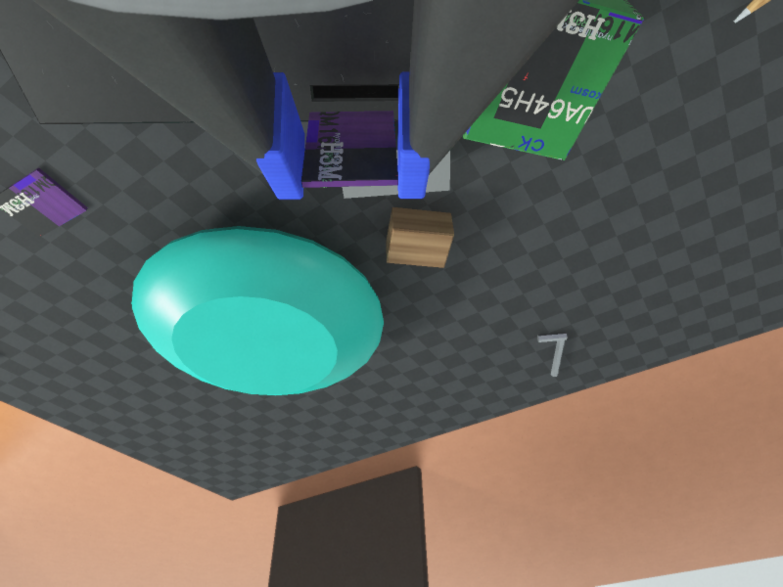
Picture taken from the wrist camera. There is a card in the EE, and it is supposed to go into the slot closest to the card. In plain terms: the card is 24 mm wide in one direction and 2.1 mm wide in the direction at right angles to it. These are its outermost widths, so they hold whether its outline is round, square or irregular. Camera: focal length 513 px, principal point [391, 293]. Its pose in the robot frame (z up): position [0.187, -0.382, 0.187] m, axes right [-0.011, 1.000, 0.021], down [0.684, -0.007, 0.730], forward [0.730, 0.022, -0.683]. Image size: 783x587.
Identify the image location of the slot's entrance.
[356, 93]
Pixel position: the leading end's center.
[351, 114]
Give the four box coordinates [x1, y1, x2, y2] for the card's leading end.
[309, 110, 393, 118]
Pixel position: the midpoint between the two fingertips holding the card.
[351, 165]
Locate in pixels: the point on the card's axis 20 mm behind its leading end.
[350, 155]
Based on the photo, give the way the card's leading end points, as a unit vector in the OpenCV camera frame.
[-0.04, -0.76, 0.65]
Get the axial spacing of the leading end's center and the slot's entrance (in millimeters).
10
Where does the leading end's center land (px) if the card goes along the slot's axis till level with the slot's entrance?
[352, 98]
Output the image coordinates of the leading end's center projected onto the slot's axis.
[355, 109]
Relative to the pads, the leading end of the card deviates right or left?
Left
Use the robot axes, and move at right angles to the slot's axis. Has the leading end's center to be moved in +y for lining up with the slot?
Yes
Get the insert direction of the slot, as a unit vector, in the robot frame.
[0.00, 0.00, -1.00]
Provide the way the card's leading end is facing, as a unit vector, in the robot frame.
[-0.05, -0.02, -1.00]
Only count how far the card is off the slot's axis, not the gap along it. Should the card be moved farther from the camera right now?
No
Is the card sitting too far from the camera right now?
Yes
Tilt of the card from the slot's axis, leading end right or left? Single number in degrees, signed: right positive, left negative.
-1
